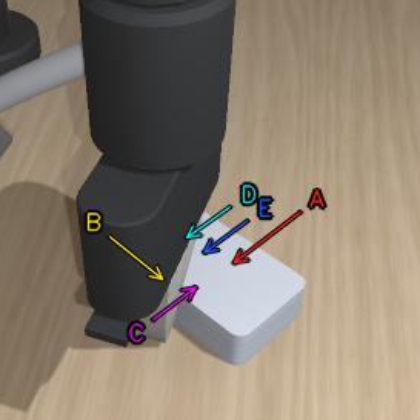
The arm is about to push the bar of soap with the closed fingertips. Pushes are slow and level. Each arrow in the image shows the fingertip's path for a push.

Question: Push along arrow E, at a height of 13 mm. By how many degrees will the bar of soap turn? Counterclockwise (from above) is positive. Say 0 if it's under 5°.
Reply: 21

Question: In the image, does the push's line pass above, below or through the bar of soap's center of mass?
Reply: Above it

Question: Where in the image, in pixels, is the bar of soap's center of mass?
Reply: (213, 282)

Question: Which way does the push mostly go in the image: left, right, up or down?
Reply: left

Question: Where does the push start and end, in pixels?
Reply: From (247, 220) to (204, 252)
